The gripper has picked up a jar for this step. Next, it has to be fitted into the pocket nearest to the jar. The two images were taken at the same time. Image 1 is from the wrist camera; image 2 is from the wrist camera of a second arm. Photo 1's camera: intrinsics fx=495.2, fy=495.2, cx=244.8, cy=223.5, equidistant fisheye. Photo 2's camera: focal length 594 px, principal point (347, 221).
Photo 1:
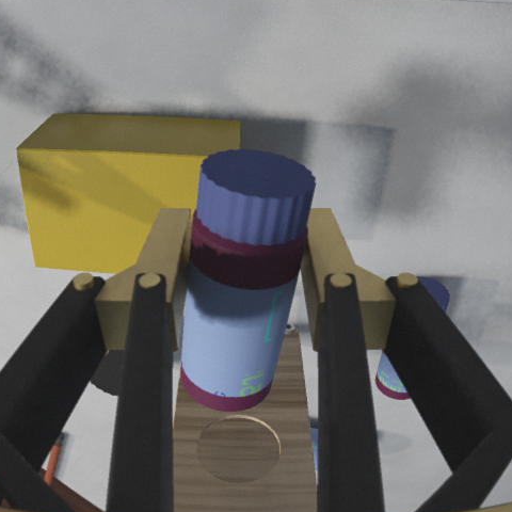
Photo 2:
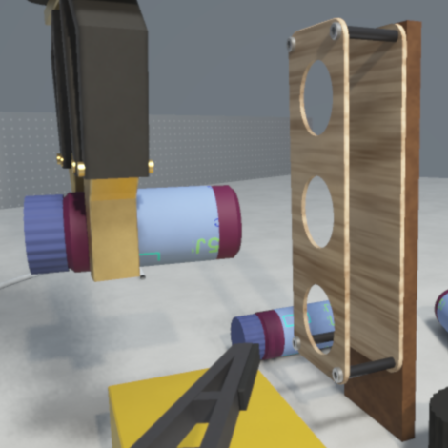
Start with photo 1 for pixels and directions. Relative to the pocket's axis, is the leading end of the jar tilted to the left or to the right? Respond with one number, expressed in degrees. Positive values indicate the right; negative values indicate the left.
-6

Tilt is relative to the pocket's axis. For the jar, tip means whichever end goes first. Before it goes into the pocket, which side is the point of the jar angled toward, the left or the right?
It's angled toward the left.

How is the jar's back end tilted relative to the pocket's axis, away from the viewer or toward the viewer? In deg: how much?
0 degrees

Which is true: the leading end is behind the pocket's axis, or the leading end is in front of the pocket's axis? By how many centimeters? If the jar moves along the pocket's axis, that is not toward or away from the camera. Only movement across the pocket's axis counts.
0.04 cm behind
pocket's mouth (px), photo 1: (238, 447)
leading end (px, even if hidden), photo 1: (225, 380)
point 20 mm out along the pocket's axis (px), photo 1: (239, 416)
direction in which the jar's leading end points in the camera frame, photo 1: [-0.13, 0.86, 0.50]
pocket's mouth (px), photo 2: (316, 212)
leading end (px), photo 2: (234, 221)
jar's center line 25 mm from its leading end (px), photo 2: (170, 225)
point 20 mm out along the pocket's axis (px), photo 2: (274, 215)
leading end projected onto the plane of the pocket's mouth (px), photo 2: (321, 214)
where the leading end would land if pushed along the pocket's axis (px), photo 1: (226, 446)

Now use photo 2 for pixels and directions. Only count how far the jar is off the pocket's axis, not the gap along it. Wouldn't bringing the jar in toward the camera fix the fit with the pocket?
No
